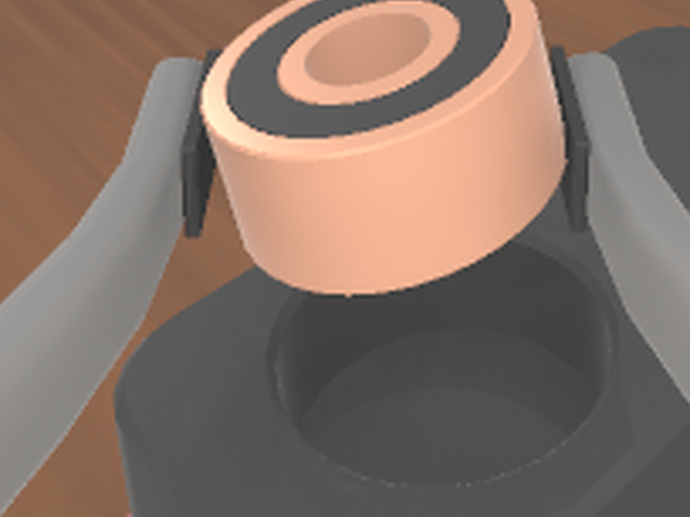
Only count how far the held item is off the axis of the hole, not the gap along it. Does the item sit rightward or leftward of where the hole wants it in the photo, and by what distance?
Leftward, 2 mm

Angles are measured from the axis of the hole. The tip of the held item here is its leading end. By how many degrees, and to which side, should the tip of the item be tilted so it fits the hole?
9° to the left

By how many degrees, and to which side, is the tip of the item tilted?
9° to the right

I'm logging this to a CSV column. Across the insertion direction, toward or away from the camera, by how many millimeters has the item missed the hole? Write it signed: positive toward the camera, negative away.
-1
